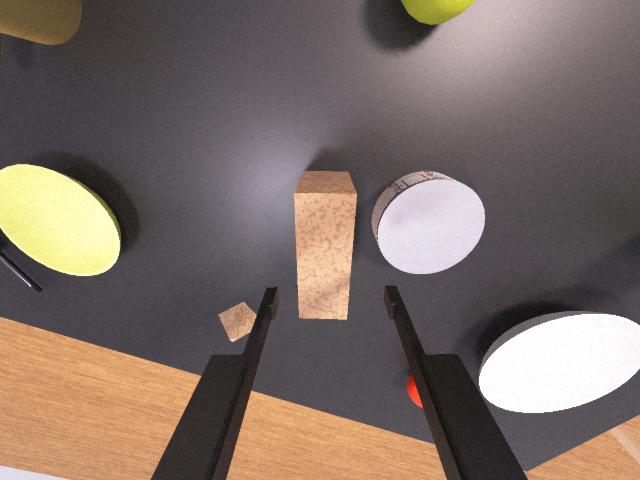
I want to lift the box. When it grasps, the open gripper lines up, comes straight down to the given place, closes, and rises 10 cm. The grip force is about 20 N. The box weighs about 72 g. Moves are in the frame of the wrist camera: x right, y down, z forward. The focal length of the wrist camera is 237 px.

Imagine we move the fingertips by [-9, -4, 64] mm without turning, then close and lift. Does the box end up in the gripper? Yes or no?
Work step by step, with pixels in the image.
Open fingertips: [281, 272] and [352, 271]
Their height above the table: 45 mm
Way in: clear.
The fingers overlap it by 27 mm from their tips.
Width at the pads: 39 mm
Once gripped, the pads press on it about 5° from head-on.
Weight: about 72 g
Center of mass: [324, 241], 24 mm horizontally from the middle of where it's gripped
The pads can hold that.
Answer: Yes

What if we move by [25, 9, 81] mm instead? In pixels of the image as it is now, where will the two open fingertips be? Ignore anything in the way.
[320, 283] and [387, 282]

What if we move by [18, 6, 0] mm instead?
[309, 304] and [415, 302]

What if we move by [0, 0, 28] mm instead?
[285, 284] and [373, 283]

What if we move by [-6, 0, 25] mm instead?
[276, 285] and [365, 284]

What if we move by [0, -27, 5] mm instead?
[280, 248] and [381, 246]

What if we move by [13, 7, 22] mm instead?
[302, 296] and [394, 295]

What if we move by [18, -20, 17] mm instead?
[310, 257] and [404, 255]

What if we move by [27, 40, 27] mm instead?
[324, 341] and [412, 341]
